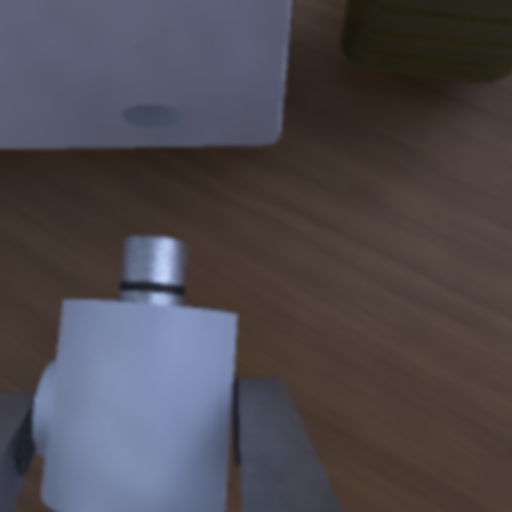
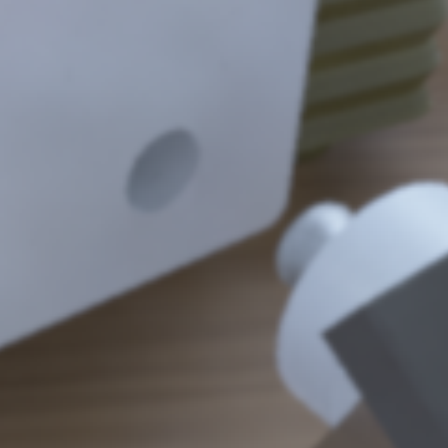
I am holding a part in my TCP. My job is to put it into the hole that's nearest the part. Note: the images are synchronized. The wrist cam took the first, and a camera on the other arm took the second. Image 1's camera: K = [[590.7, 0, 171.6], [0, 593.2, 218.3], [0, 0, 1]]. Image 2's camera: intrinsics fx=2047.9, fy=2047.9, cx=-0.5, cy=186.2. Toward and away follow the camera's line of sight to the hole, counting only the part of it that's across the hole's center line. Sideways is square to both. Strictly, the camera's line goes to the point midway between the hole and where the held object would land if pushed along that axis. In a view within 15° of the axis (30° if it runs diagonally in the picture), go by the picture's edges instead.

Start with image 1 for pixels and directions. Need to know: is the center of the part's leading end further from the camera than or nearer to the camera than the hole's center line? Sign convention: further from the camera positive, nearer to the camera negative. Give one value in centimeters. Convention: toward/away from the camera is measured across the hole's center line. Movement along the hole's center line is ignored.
-0.34

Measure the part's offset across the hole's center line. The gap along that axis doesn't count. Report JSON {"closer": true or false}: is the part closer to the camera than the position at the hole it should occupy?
{"closer": true}

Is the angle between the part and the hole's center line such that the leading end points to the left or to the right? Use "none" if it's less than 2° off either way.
Right

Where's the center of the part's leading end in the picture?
(156, 241)

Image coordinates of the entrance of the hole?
(153, 117)

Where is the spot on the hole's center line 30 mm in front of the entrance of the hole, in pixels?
(146, 284)

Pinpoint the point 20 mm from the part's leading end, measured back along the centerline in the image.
(145, 364)

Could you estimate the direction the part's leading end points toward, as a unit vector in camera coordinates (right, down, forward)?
[0.08, -0.98, 0.19]

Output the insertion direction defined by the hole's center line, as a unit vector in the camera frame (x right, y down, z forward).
[0.03, -0.98, 0.20]

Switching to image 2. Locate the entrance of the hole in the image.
(163, 171)

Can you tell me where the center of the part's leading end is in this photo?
(311, 242)

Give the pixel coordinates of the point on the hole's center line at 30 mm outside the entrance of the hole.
(336, 301)

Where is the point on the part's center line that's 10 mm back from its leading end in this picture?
(371, 290)

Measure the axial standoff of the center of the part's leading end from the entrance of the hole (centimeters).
2.32

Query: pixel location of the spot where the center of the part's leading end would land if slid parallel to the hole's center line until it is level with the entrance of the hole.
(178, 145)

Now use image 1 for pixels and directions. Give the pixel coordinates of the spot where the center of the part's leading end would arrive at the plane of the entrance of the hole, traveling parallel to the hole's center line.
(161, 110)
